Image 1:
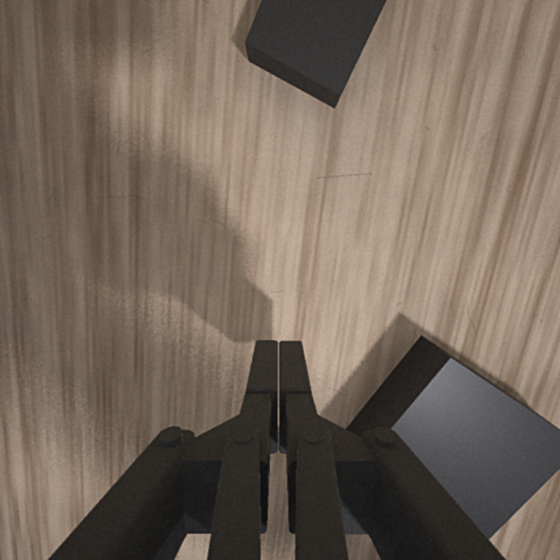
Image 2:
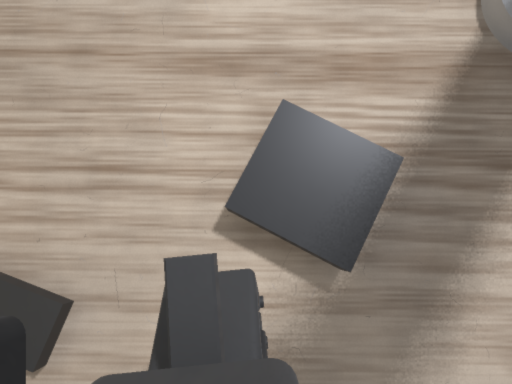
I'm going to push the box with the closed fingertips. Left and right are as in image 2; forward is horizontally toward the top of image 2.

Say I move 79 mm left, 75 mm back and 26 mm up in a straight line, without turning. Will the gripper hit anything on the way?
No.
